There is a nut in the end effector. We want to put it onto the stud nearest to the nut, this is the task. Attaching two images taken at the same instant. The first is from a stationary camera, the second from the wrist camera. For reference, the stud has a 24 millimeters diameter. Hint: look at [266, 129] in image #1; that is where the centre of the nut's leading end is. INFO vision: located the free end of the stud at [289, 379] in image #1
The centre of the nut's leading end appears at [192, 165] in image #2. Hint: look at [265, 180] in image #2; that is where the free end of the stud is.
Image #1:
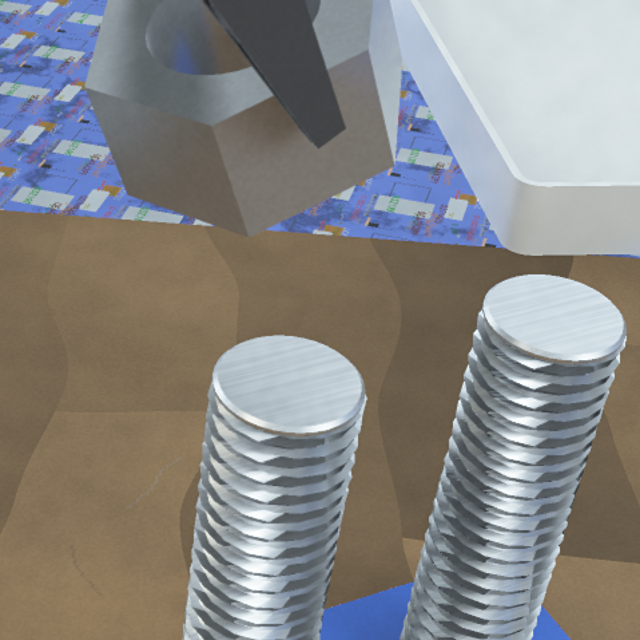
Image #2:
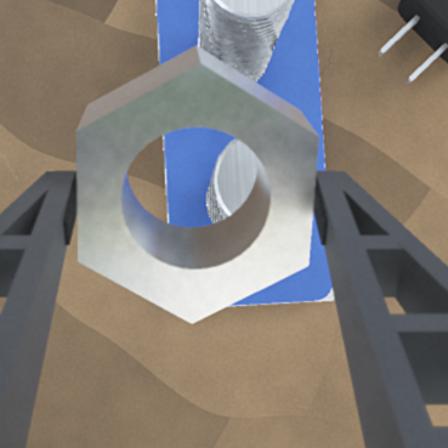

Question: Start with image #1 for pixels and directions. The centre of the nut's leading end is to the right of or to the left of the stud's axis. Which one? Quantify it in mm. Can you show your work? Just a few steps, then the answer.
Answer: Leading end at [266, 129], stud at [289, 379]
Gap along the axis ≈ 33.6 mm
Pushed straight on, it lands at [242, 316]
Its miss has a component of 54.7 px to the left
Scale that way ≈ 6.51 px/mm
Offset = 54.7 / 6.51 = 8.4 mm
Answer: left, 8.4 mm
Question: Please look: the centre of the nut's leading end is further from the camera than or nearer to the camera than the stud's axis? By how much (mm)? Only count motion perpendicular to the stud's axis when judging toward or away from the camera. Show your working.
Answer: Leading end at [266, 129], stud at [289, 379]
Gap along the axis ≈ 33.6 mm
Pushed straight on, it lands at [242, 316]
Its miss has a component of 56.4 px further from the camera
Scale that way ≈ 3.93 px/mm
Offset = 56.4 / 3.93 = 14.4 mm
Answer: further, 14.4 mm
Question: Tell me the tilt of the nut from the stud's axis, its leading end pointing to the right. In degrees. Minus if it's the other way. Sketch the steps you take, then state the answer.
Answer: Leading end at [266, 129]
10 mm back along its center line: [250, 75]
If it were straight, that would be at [273, 66]
The difference has a component of 22.3 px to the left
At about 7.15 px/mm, that's 22.3 / 7.15 = 3.1 mm
Its tail end leans asin(3.1 / 10) = 18° that way, so its leading end points to the right
Answer: 18
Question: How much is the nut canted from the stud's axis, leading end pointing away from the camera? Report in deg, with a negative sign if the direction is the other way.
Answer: 13
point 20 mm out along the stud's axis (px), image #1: [306, 269]
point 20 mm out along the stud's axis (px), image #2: [274, 171]
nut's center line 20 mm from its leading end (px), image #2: [196, 199]
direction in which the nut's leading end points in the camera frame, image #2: [-0.03, -0.33, 0.94]
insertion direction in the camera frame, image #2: [-0.01, 0.05, 1.00]
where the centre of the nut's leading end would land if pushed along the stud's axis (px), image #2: [191, 181]
